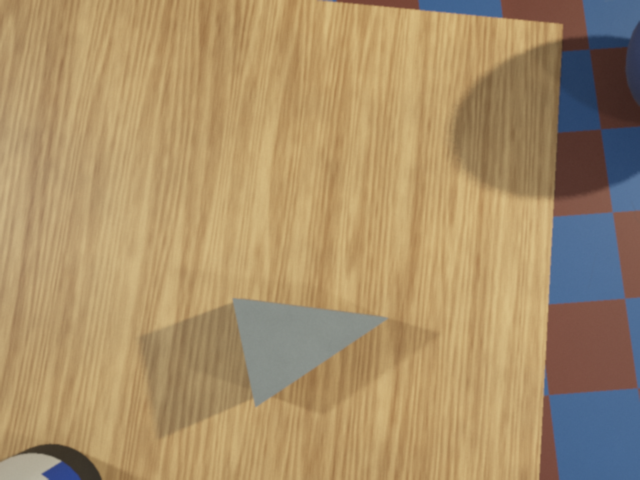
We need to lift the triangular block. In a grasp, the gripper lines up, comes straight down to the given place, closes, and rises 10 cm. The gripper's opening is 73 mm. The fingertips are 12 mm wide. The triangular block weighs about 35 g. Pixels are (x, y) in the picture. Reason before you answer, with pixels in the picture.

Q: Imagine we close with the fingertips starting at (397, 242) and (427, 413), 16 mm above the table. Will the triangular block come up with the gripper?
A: Way in: clear.
Between the pads: nothing. They close 5 mm to the side of it.
Answer: No.
